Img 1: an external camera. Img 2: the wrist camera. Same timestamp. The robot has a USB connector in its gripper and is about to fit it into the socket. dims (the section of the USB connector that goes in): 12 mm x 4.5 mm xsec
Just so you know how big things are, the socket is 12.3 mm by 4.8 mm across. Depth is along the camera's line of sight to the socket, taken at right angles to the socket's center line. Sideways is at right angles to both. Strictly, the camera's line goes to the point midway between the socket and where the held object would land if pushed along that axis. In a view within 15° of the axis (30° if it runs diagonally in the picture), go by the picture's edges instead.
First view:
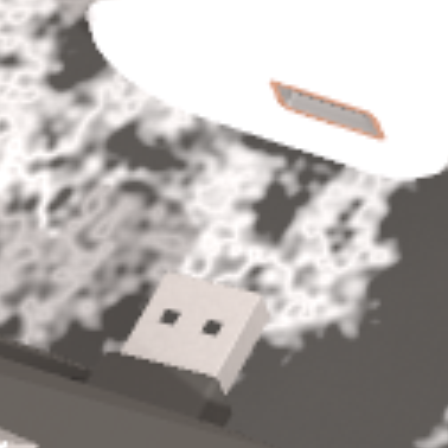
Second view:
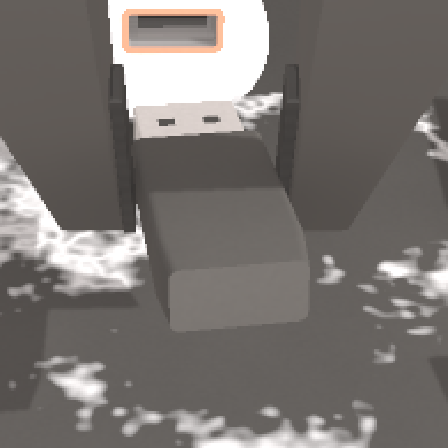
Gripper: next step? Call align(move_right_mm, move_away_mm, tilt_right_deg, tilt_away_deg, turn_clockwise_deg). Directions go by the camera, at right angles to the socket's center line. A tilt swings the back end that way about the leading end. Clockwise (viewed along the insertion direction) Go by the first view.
align(-0.1, -0.1, -1, 6, 2)
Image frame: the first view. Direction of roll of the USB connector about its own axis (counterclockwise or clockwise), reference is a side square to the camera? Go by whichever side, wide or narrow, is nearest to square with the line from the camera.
Counterclockwise
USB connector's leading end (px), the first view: [219, 292]
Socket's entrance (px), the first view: [327, 110]
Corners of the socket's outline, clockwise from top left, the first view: [276, 84], [369, 115], [379, 136], [286, 105]
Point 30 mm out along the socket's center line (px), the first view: [196, 328]
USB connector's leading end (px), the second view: [183, 119]
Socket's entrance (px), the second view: [172, 30]
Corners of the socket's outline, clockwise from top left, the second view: [128, 14], [217, 14], [216, 46], [128, 47]
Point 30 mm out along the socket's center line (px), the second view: [185, 138]
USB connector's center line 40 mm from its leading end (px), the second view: [237, 290]
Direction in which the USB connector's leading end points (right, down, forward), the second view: [-0.14, -0.49, 0.86]
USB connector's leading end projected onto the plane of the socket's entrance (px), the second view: [173, 31]
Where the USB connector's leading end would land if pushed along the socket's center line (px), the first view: [328, 111]
